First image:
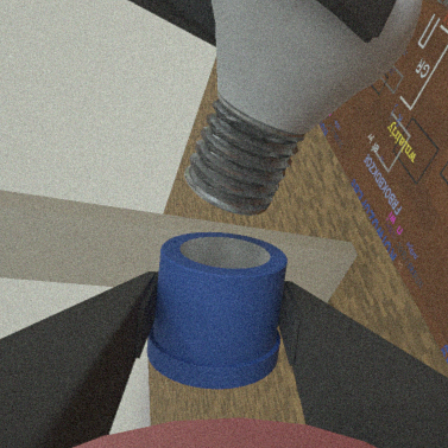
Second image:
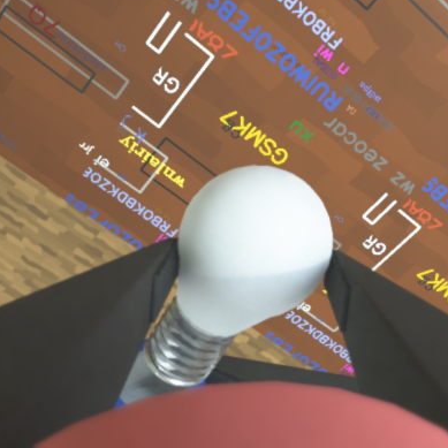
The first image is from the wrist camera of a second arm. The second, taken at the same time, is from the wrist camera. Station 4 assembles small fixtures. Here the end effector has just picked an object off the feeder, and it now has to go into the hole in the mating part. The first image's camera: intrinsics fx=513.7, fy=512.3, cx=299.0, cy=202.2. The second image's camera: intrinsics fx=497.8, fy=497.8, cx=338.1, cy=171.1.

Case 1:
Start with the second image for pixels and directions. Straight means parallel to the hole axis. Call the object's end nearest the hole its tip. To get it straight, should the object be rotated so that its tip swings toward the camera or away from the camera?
Away from the camera
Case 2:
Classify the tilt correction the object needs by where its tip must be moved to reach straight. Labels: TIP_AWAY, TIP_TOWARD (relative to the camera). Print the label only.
TIP_AWAY
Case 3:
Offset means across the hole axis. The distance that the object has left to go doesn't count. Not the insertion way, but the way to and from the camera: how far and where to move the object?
5 mm farther from the camera
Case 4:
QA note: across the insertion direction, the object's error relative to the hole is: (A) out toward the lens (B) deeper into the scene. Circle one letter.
A
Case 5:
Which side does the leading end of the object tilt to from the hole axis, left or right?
Left
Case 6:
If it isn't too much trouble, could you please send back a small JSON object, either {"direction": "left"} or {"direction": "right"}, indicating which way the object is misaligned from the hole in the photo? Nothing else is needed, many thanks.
{"direction": "right"}
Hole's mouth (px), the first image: (225, 251)
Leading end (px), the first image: (226, 190)
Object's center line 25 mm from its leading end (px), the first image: (263, 111)
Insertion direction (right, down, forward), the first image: [-0.14, 0.96, 0.23]
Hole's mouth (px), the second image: (154, 378)
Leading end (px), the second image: (176, 358)
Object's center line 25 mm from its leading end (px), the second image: (210, 308)
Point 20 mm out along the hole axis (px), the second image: (160, 345)
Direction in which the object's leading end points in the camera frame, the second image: [-0.56, 0.79, 0.26]
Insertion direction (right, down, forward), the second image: [-0.29, 0.81, 0.50]
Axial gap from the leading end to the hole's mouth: 21 mm
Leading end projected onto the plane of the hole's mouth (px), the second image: (169, 392)
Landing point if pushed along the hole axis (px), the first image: (218, 260)
